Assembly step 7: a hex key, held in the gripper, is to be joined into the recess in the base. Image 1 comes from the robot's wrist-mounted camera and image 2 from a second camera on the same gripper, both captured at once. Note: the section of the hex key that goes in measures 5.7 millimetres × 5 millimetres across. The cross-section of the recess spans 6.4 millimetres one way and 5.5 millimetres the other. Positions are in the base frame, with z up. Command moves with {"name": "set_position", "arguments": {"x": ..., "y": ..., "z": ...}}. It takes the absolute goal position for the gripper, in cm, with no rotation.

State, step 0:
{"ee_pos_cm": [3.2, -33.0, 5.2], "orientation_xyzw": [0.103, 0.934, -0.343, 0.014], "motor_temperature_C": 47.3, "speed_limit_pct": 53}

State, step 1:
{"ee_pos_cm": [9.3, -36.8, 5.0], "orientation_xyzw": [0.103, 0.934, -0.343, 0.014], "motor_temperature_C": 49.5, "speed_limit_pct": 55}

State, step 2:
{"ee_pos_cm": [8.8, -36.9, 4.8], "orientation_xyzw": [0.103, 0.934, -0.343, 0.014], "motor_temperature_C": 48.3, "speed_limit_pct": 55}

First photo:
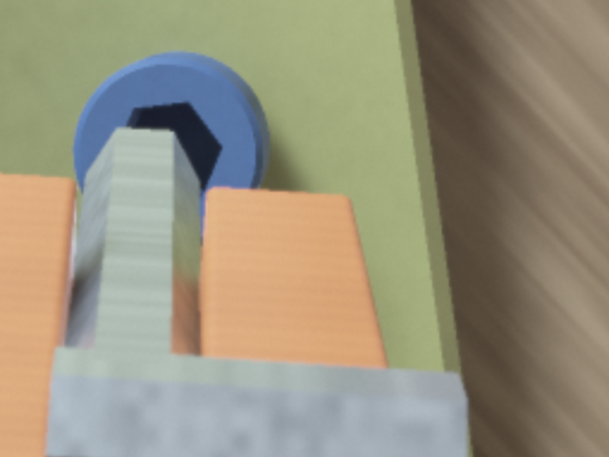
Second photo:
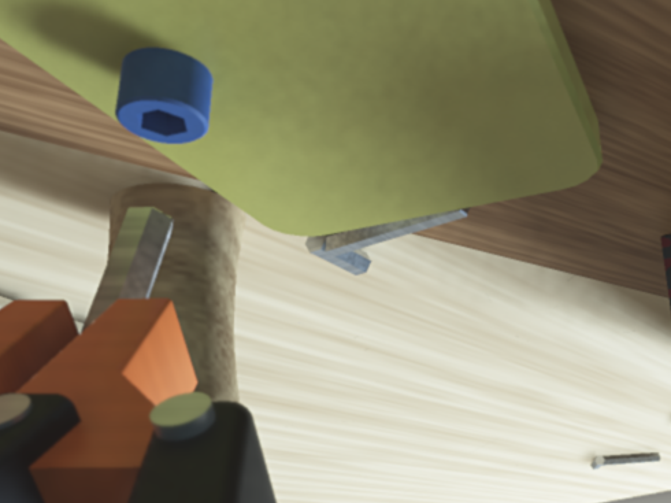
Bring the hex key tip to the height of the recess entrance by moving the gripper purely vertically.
{"name": "set_position", "arguments": {"x": 8.8, "y": -36.9, "z": 3.4}}
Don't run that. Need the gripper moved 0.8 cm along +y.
{"name": "set_position", "arguments": {"x": 8.8, "y": -36.1, "z": 4.8}}
